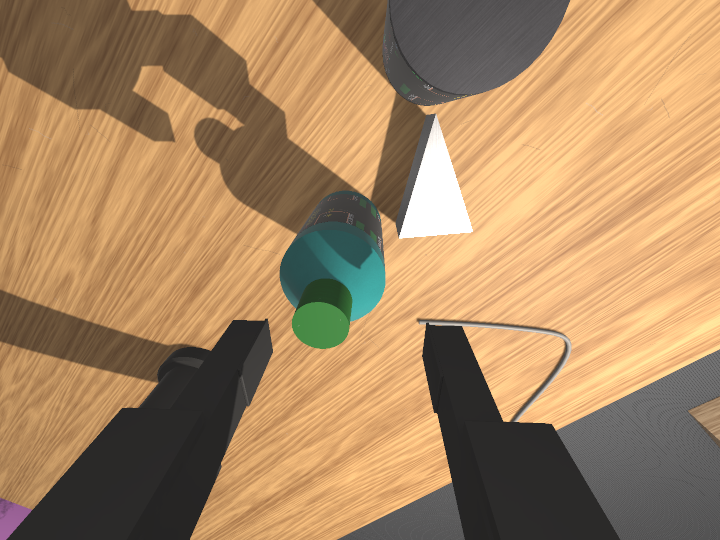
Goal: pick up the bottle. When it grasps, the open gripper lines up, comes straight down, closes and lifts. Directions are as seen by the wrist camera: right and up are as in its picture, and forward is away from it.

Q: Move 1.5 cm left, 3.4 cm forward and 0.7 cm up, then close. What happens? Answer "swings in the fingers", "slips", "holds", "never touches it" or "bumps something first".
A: holds

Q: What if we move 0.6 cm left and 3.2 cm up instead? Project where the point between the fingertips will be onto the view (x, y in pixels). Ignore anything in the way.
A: (332, 265)

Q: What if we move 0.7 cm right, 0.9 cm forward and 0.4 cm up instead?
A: (362, 324)

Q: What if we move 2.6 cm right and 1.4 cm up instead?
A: (404, 305)

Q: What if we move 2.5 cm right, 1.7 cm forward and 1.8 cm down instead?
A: (396, 364)
